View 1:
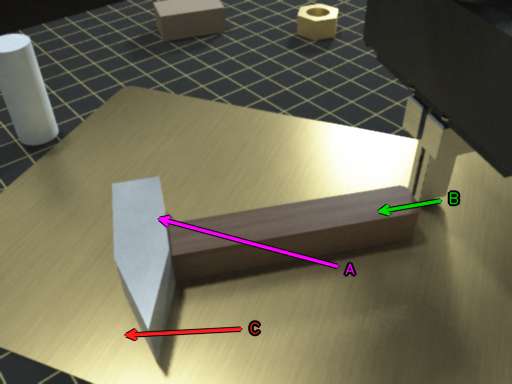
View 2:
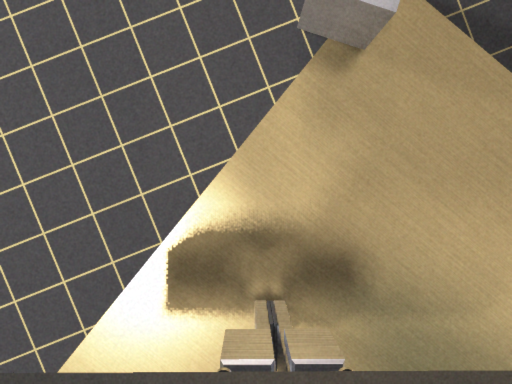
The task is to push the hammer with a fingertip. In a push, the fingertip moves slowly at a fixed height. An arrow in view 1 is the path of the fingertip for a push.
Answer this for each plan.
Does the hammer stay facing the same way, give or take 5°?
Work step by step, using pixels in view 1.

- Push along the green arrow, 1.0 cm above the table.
Center of mass: (156, 246)
Path: (439, 200) to (380, 211)
Looking along the push, its line passes 0.1 cm right of the center of mass.
That leaves almost no lever to turn it.
Answer: Yes.
